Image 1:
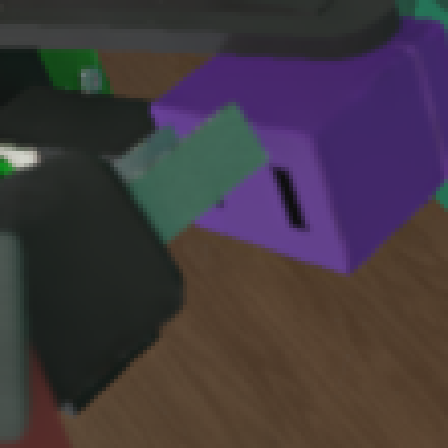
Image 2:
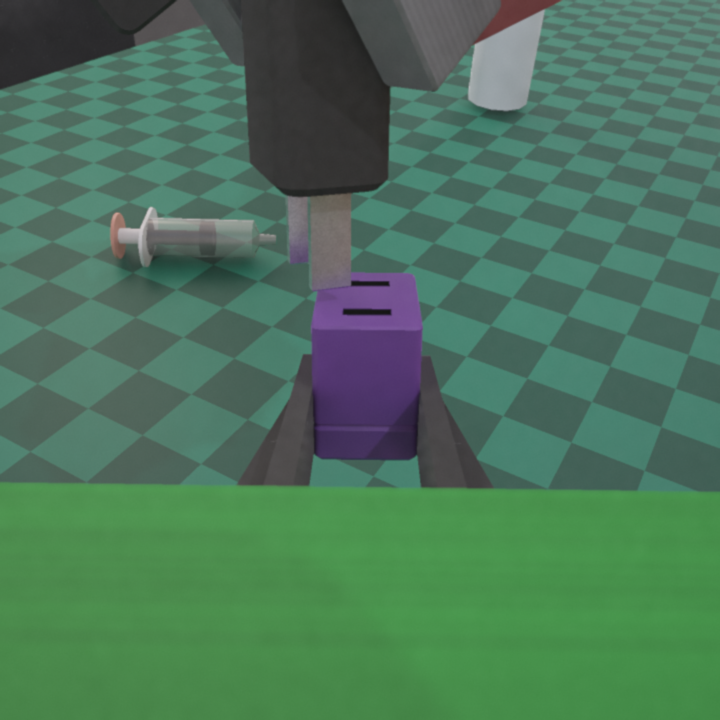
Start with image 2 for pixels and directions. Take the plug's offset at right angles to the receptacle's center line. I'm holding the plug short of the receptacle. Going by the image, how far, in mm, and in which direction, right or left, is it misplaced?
8.0 mm, left

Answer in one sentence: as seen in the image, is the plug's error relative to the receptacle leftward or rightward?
Its error is leftward.

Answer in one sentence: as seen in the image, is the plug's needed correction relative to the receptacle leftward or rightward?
Its needed correction is rightward.

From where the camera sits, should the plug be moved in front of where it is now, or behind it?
in front

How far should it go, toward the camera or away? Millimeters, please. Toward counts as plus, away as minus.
+2.4 mm

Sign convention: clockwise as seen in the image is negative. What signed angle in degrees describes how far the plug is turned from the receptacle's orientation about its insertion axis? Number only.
21

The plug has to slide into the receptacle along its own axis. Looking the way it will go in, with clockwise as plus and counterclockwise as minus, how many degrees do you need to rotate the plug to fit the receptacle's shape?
+21°

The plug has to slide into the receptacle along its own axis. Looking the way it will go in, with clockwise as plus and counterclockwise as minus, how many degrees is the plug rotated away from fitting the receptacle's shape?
-21°
